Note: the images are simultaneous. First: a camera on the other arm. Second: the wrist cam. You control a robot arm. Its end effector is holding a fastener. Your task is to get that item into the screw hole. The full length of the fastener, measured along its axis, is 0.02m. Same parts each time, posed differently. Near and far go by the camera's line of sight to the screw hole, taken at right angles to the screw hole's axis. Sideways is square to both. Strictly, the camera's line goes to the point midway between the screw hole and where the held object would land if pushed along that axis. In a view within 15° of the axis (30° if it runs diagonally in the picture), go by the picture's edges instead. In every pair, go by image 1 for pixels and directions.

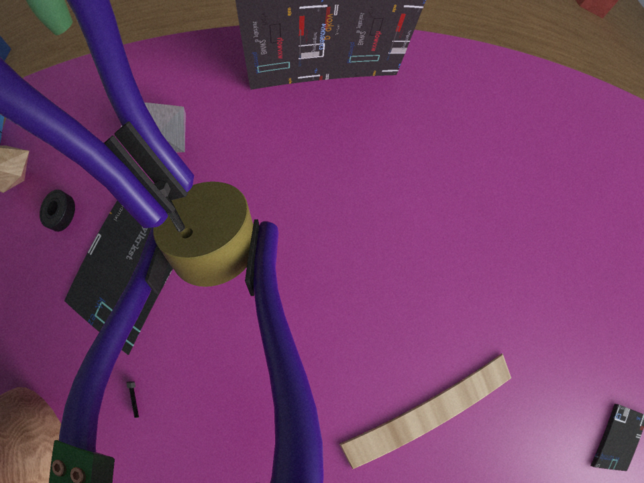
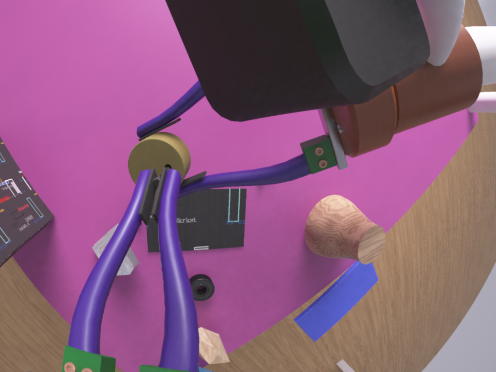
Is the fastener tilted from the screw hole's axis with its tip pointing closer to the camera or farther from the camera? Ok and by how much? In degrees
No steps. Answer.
farther, 1°

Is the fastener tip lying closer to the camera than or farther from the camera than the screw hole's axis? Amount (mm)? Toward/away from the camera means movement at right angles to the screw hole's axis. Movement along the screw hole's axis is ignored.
closer, 0.7 mm

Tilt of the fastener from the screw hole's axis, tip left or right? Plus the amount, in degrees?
0°

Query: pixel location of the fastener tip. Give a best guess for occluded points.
[181, 228]

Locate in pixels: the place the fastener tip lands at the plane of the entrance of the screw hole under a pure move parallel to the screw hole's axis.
[185, 235]

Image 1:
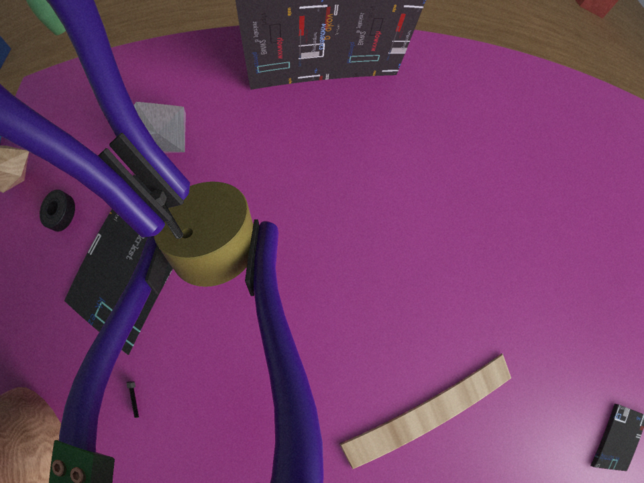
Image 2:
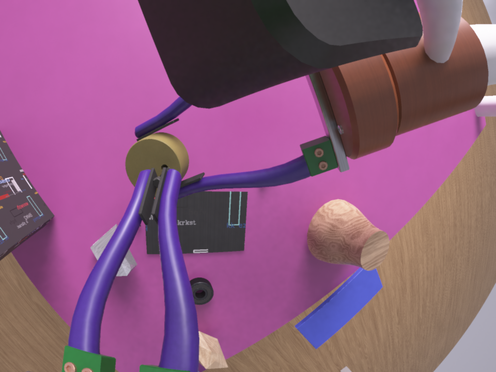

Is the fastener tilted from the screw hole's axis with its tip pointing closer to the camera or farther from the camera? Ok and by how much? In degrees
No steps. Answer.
0°

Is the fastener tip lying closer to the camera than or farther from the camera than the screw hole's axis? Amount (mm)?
closer, 1.1 mm

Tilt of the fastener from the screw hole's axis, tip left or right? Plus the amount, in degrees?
right, 2°

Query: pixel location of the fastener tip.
[179, 235]

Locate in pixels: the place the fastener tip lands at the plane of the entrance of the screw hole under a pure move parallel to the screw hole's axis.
[181, 239]
